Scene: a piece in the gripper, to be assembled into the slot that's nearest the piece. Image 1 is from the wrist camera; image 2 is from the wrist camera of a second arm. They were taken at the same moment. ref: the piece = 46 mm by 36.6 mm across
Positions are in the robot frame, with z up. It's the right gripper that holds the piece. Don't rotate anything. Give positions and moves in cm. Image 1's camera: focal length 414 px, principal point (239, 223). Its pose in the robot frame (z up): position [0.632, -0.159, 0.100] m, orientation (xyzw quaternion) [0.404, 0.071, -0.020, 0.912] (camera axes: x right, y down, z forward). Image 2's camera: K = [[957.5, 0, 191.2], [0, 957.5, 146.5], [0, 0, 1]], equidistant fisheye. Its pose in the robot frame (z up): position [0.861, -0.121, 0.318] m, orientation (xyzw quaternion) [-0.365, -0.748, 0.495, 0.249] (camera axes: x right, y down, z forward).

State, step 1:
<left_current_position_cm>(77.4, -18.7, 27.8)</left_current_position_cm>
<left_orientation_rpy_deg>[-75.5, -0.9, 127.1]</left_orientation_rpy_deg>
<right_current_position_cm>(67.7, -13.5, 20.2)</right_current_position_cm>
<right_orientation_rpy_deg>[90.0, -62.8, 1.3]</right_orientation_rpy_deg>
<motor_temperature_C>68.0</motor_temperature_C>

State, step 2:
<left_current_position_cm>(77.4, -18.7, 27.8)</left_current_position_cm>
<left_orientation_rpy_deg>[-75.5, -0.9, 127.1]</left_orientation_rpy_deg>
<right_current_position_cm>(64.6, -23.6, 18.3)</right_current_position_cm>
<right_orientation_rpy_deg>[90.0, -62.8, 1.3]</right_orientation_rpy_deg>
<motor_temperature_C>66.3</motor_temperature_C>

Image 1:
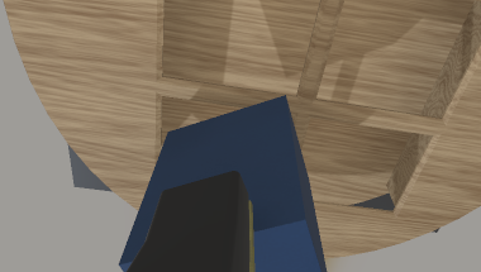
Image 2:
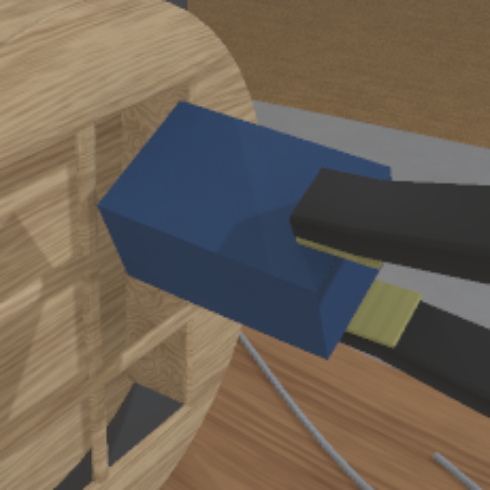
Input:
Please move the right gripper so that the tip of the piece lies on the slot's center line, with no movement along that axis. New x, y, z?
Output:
(63.8, -23.6, 18.8)
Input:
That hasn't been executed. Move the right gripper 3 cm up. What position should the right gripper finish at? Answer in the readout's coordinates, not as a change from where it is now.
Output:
(64.6, -23.6, 21.3)
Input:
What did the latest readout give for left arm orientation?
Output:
[-75.5, -0.9, 127.1]
